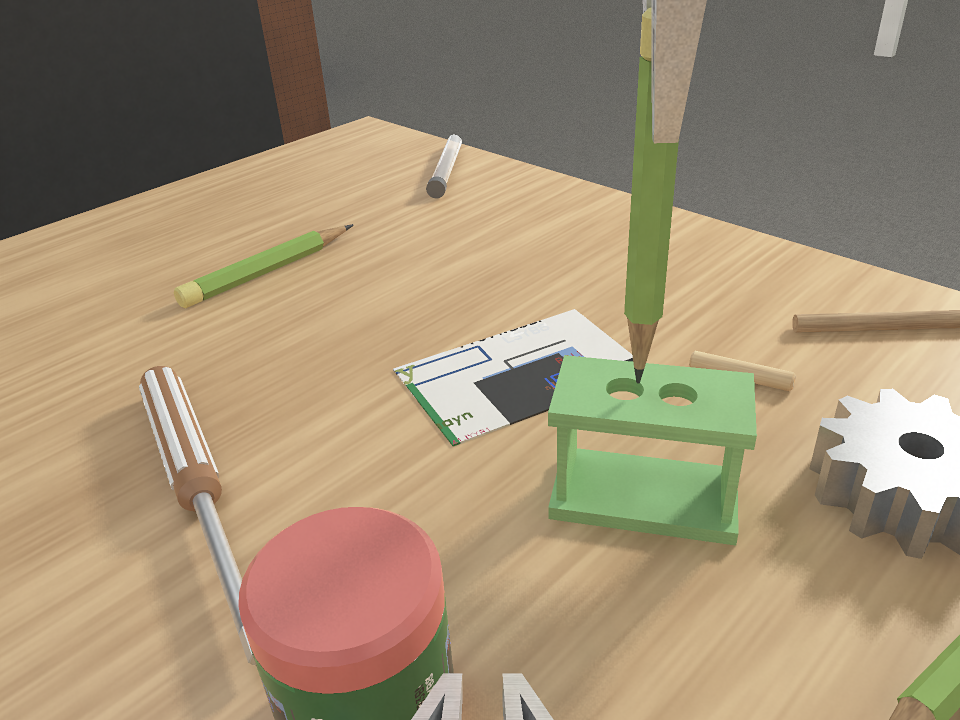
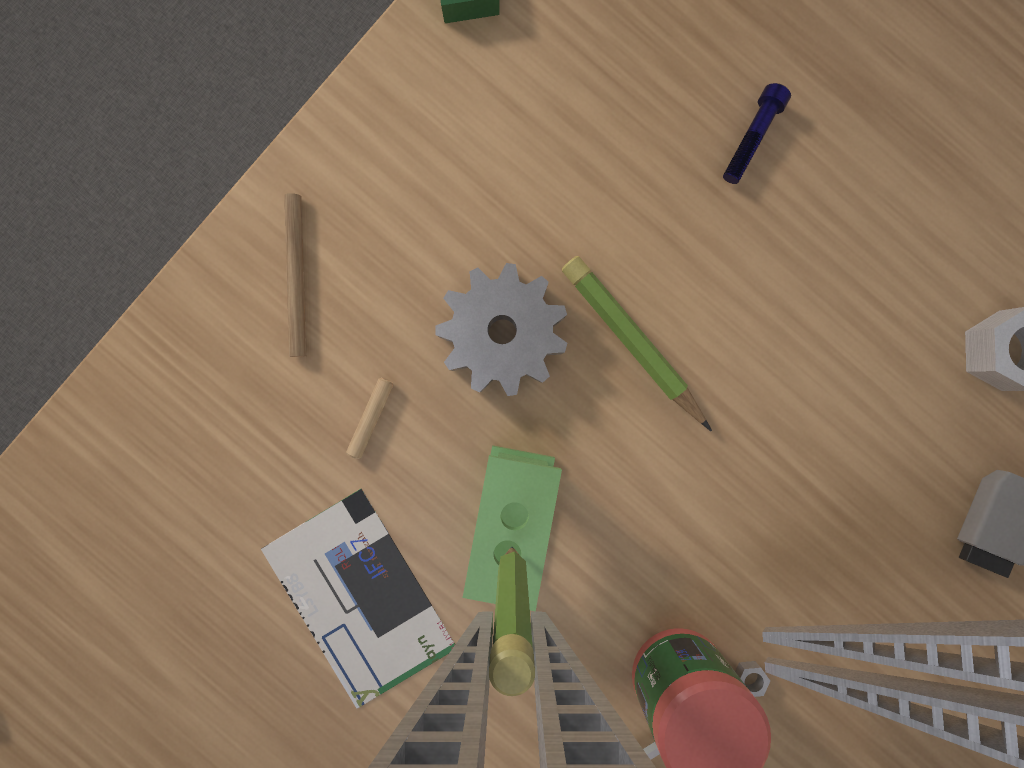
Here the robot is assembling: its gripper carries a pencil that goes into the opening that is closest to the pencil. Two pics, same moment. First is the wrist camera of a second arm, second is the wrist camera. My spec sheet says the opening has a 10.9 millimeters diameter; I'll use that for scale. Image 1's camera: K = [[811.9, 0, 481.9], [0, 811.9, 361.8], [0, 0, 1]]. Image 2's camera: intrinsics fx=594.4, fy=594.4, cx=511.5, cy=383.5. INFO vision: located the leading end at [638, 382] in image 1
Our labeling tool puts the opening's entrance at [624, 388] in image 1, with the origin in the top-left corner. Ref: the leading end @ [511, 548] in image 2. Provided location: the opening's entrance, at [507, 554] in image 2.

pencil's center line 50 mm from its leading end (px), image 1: [650, 221]
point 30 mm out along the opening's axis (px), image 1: [630, 299]
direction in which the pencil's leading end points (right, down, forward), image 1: [0.05, 0.82, 0.57]
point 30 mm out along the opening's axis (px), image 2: [506, 579]
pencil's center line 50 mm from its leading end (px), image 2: [511, 593]
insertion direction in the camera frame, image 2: [0.00, 0.00, 1.00]
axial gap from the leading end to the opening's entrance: 3 mm
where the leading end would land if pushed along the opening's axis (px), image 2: [511, 545]
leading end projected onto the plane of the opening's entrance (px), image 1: [637, 392]
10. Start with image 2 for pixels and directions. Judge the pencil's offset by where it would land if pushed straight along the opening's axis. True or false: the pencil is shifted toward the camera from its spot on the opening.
True
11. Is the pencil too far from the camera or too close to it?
Too close to the camera, by 3 mm.
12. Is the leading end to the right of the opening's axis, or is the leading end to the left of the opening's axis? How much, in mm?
right, 2 mm
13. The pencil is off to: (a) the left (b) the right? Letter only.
b
